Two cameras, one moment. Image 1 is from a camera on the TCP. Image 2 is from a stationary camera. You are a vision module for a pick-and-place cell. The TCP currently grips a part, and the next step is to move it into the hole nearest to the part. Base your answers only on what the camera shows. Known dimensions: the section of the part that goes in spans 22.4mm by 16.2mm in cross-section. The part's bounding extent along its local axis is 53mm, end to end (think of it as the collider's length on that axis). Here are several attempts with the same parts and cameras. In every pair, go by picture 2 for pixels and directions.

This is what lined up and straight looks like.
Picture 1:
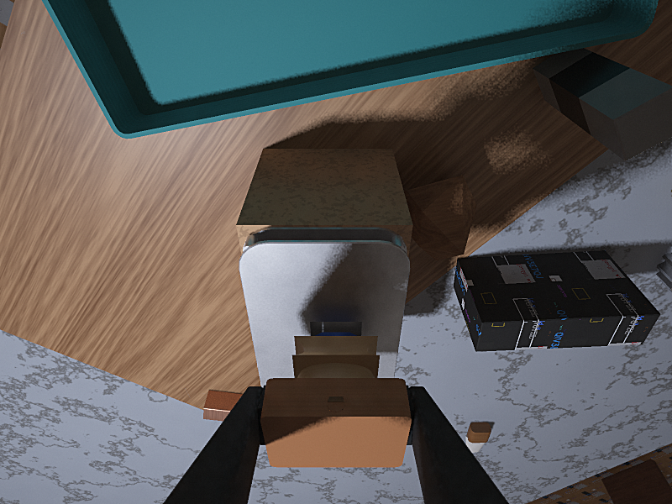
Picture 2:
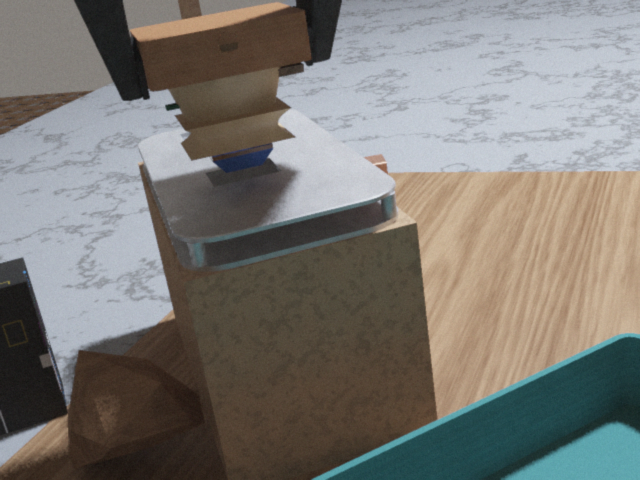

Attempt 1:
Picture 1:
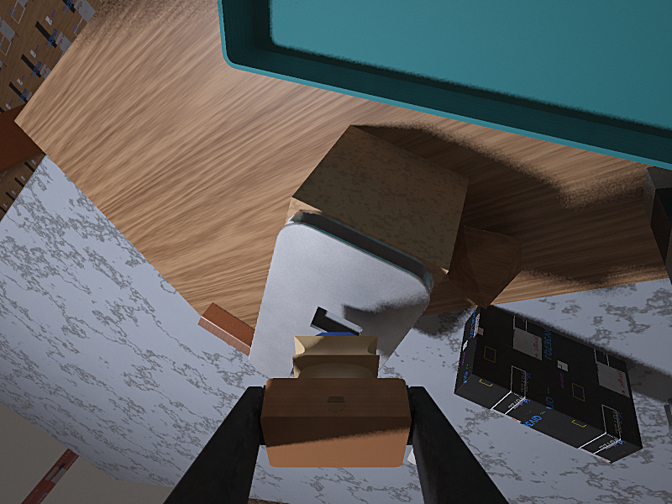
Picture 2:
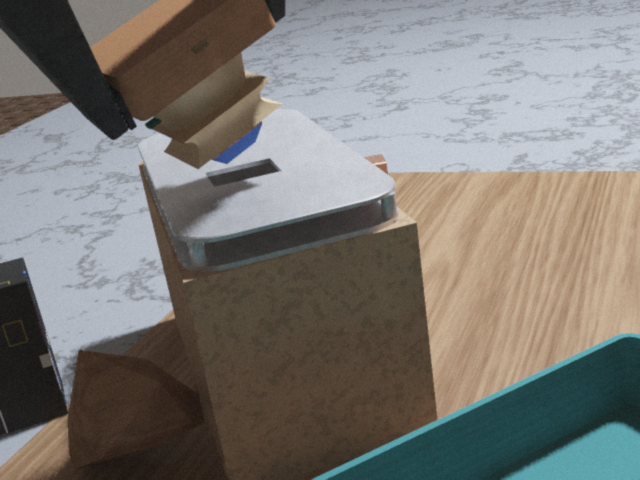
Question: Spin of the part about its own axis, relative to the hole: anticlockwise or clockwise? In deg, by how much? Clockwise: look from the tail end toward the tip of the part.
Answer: anticlockwise, 17°

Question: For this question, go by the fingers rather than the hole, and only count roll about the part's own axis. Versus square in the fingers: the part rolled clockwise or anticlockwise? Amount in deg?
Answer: 0°

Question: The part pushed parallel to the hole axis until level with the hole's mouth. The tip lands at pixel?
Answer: (239, 177)

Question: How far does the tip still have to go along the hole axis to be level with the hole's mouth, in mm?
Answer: 10.5 mm
